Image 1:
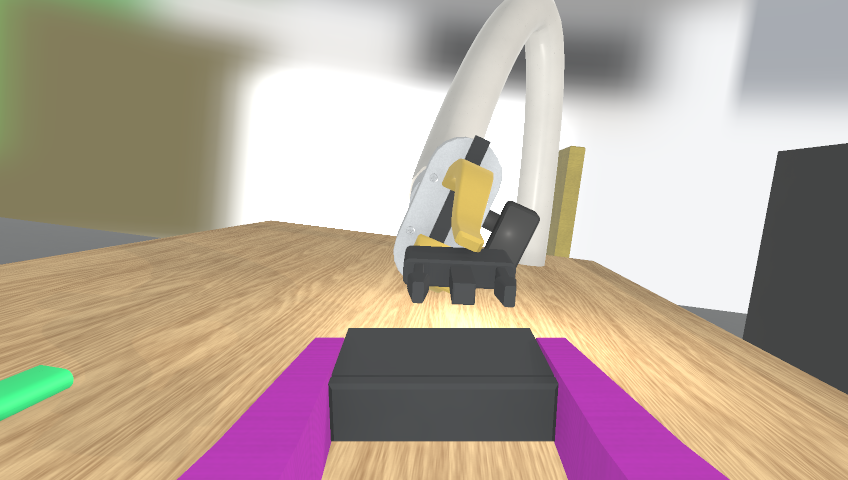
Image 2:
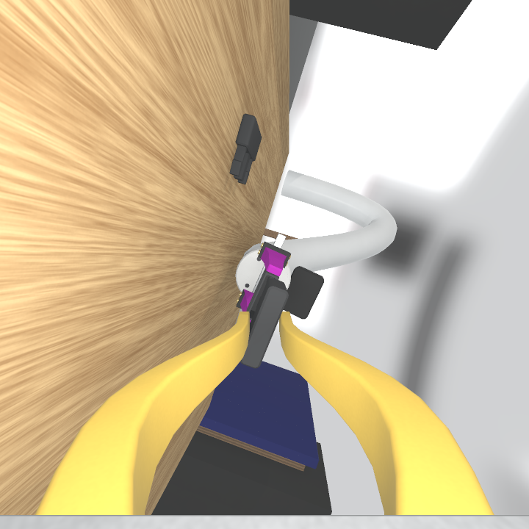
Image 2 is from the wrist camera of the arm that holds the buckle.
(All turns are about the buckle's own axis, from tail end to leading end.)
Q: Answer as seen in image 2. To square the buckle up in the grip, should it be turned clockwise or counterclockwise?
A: Counterclockwise
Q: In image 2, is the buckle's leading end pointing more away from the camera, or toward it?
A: Away
